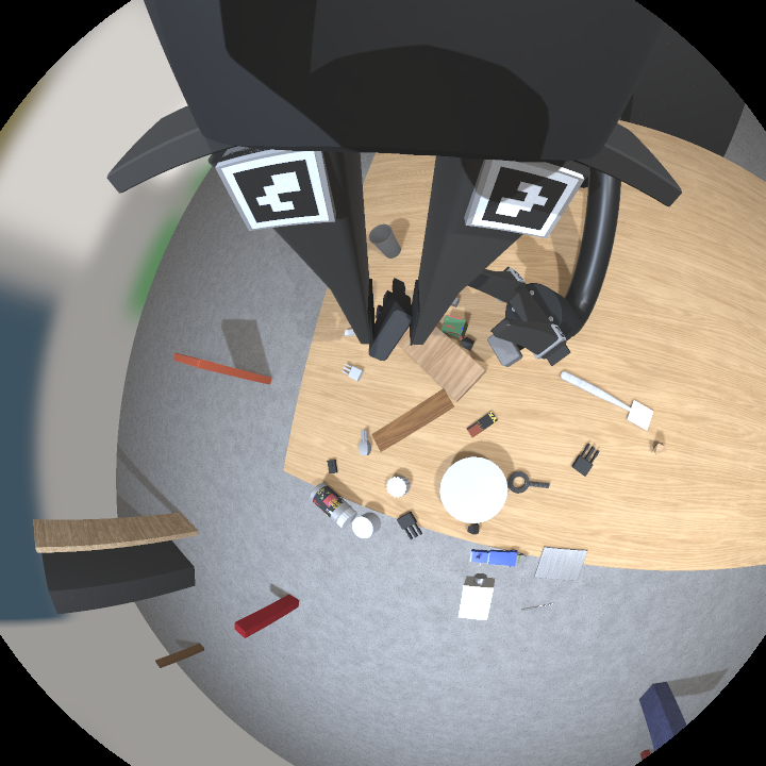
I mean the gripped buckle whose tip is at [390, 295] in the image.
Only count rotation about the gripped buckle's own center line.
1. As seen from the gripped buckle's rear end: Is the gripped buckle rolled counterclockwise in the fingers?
No

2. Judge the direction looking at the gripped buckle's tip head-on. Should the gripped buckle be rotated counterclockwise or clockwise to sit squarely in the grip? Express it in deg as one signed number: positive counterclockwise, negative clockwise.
-27.0

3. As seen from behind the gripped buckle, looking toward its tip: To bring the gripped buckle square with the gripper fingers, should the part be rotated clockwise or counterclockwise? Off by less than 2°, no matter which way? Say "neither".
Counterclockwise

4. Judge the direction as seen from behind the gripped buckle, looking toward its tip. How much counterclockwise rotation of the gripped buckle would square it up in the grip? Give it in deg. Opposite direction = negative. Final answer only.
27.0
